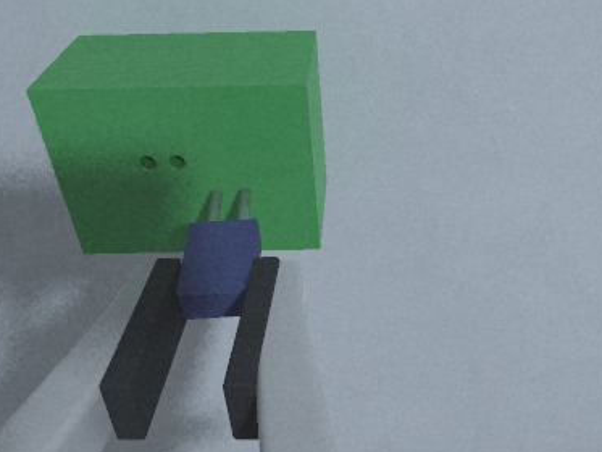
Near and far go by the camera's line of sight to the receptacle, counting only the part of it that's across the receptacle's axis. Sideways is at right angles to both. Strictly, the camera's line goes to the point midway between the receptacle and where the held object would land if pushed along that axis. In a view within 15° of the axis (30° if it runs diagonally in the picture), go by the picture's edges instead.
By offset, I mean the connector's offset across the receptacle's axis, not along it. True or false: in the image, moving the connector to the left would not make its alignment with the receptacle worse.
True
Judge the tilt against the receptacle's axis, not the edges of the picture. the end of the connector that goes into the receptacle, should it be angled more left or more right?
right
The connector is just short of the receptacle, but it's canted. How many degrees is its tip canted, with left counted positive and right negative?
+6°
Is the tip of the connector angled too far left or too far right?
Too far left
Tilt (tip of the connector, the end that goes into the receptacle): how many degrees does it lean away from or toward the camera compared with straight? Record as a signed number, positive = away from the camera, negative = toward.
-5°
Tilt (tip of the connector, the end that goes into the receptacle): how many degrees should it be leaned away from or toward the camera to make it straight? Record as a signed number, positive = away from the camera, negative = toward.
5°
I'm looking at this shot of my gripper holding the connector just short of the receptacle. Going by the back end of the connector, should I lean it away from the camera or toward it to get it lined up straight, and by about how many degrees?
Toward the camera, 5°
